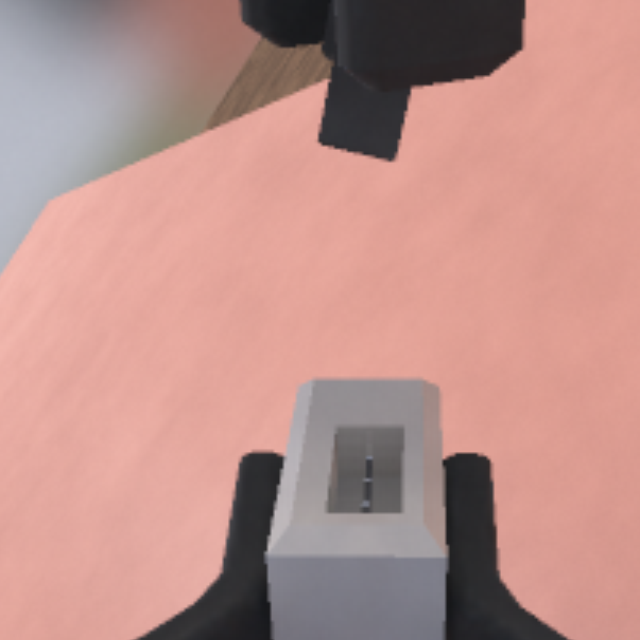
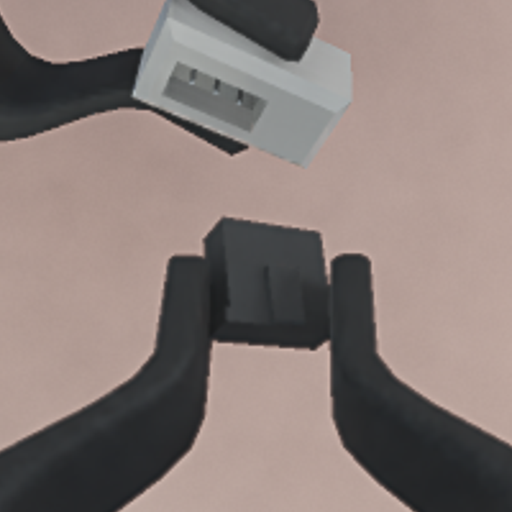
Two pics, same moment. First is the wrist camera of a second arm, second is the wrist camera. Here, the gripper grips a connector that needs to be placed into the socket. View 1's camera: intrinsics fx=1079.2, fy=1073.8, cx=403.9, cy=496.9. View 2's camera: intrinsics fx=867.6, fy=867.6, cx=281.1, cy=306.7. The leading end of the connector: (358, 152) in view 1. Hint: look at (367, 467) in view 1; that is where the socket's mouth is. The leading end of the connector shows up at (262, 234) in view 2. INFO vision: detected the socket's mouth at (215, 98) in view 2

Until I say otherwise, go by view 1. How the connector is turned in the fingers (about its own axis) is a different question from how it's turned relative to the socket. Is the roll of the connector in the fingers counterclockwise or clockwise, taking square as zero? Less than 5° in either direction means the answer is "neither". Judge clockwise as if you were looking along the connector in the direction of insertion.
Clockwise
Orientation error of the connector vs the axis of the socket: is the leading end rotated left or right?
Left
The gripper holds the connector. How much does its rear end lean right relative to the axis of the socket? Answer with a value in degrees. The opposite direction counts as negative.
13
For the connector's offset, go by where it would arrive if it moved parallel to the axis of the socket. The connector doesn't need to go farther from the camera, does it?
No, it doesn't.
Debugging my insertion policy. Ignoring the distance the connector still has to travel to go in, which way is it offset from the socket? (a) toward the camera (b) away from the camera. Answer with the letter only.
b
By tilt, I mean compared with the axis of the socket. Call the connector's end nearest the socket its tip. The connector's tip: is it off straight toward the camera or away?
Toward, by 15°.
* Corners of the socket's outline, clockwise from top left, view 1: (336, 425), (404, 426), (402, 513), (325, 513)
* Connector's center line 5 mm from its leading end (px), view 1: (370, 94)
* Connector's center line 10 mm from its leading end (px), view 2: (269, 297)
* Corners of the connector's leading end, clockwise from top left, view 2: (221, 215), (320, 230), (298, 251), (202, 237)
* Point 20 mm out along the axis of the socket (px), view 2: (203, 178)
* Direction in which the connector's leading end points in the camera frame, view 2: [-0.11, -0.91, 0.39]
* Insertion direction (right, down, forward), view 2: [0.03, -0.74, 0.67]
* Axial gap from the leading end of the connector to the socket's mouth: 27.8 mm
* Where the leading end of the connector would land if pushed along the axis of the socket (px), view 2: (269, 117)
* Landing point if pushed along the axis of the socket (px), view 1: (363, 418)
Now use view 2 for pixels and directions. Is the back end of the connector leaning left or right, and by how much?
Right, 10°
